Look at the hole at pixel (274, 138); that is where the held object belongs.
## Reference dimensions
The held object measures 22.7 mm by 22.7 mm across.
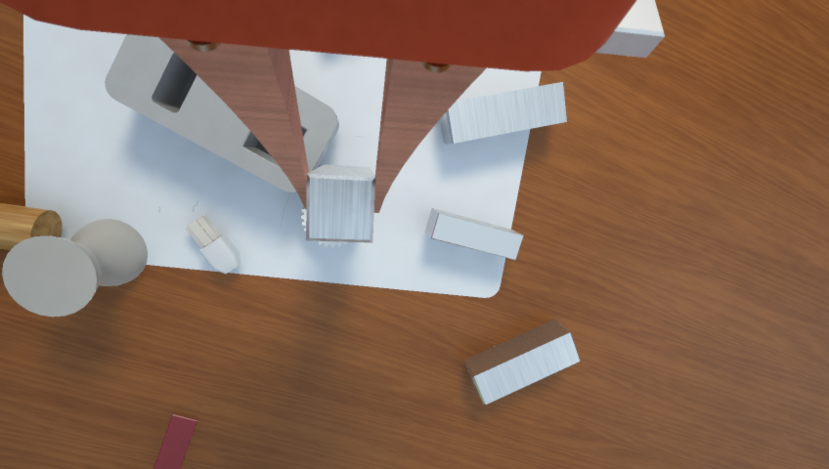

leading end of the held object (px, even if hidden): (347, 188)
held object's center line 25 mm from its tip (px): (345, 194)
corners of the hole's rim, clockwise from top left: (264, 105), (306, 130), (285, 170), (242, 146)
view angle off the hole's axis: 10°
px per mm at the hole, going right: 2.0
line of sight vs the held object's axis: 6°
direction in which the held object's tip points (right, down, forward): [-0.13, -0.21, 0.97]
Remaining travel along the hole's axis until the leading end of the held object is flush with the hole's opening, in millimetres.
Hard to tell when looking along the axis: about 6 to 30 mm. A look from the side would settle it.
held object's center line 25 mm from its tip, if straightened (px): (346, 193)
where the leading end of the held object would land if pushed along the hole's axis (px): (347, 186)
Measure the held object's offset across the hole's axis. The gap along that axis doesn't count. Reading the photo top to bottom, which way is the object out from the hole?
Toward the bottom
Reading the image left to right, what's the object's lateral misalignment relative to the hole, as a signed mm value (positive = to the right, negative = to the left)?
+35.8 mm
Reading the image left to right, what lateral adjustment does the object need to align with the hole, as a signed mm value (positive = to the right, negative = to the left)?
-35.8 mm
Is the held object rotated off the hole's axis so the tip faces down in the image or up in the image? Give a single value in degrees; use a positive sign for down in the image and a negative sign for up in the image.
-1
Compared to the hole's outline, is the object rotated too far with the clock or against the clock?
against
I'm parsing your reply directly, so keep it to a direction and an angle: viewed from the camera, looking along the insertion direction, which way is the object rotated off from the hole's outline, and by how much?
counterclockwise 27°
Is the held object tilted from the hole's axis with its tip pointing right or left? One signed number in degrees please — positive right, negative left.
1
